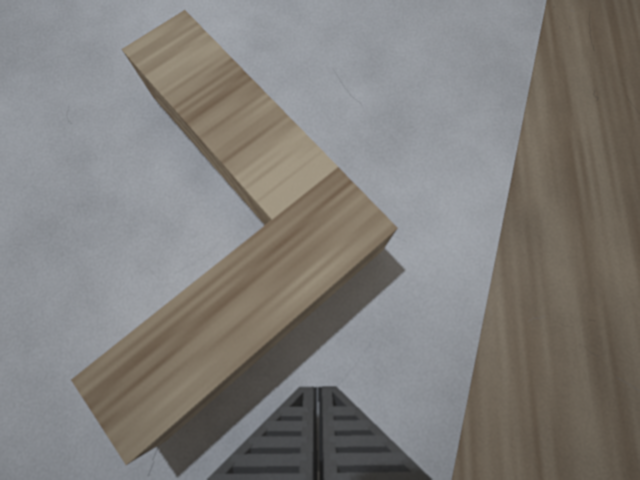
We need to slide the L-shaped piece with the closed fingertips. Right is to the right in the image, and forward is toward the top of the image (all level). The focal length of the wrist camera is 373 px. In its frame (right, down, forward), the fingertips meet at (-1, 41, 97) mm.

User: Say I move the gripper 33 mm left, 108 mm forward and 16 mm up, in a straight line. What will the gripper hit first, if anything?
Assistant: The L-shaped piece

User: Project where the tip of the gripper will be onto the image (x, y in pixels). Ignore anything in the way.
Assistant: (209, 15)

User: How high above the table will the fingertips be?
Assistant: 36 mm
